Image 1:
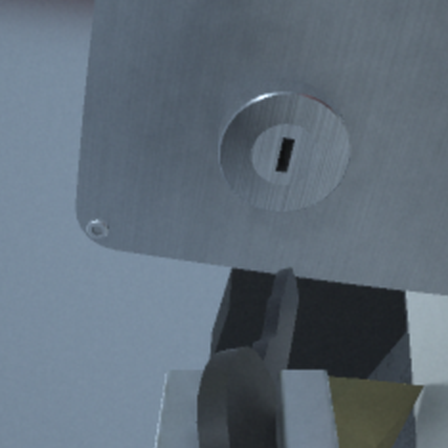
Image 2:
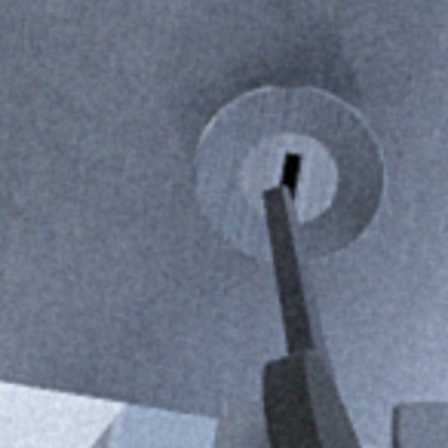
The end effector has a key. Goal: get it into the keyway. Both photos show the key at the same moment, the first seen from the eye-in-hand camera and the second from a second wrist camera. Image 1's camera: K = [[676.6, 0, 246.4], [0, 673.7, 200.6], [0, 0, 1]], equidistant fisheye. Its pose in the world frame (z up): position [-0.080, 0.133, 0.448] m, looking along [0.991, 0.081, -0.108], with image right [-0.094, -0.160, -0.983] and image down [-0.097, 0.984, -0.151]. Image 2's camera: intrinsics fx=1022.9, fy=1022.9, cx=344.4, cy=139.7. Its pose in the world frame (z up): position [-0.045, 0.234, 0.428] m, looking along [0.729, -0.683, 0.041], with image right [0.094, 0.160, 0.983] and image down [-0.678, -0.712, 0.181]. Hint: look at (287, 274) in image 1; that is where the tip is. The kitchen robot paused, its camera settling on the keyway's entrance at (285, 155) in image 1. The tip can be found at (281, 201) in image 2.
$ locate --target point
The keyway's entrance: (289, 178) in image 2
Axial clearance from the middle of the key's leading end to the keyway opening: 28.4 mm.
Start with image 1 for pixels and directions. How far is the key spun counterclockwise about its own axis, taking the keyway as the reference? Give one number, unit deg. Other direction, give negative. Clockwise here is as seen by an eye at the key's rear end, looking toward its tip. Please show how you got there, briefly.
Across its tip, its midline runs from (281, 275) to (293, 272)
Matched to the keyway, that would run from (281, 272) to (293, 275)
So it's rolled about 30° counterclockwise
Final answer: 30

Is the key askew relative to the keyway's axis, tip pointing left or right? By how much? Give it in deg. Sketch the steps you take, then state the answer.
Tip at (287, 274)
30 mm back along its center line: (264, 378)
If it were straight, that would be at (303, 403)
The difference has a component of 34.4 px left
At about 7.66 px/mm, that's 34.4 / 7.66 = 4.5 mm
Its rear end leans asin(4.5 / 30) = 9° that way, so its tip points right
Final answer: 9° right

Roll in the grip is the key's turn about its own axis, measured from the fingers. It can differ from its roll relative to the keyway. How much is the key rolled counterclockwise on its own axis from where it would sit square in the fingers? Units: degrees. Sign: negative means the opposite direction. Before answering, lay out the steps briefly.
Across its tip, its midline runs from (281, 275) to (293, 272)
Square in the fingers, that would run from (280, 273) to (294, 274)
So it's rolled about 19° counterclockwise
Final answer: 19

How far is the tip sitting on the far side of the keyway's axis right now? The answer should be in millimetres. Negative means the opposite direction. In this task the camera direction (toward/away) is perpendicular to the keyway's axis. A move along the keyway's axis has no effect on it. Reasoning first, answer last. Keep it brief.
Image 1: tip at (287, 274), keyway at (285, 155)
Image 2: tip at (281, 201), keyway at (289, 178)
Let g be the gap along the axis, d the offset away from image 1's camera, and s the offset to the right in image 1
s ≈ -2.7 mm
In image 1 it looks 19.7 mm out along the axis: 0.43 g + 0.9 d + 0.02 s = 19.7
In image 2 it looks 2.5 mm out along the axis: 0.38 g - 0.87 d + 0.32 s = 2.5
Solving: g = 28.2 mm, d = 8.5 mm
Final answer: 8.5

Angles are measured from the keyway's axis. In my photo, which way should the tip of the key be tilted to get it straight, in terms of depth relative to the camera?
Toward the camera

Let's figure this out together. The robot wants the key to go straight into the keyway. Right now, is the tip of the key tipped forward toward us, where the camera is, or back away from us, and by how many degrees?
Back away from us, 9 degrees.
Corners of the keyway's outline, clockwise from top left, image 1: (282, 137), (295, 139), (287, 172), (275, 171)
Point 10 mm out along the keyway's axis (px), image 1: (288, 178)
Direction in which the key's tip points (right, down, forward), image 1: [0.15, -0.36, 0.92]
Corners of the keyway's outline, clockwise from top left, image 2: (285, 151), (303, 154), (293, 205), (276, 202)
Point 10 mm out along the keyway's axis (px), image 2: (284, 207)
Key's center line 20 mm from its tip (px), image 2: (303, 312)
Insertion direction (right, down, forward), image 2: [0.02, -0.33, 0.94]
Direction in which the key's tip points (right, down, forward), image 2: [-0.15, -0.45, 0.88]
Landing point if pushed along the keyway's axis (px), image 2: (298, 118)
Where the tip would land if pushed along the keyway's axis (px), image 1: (277, 193)
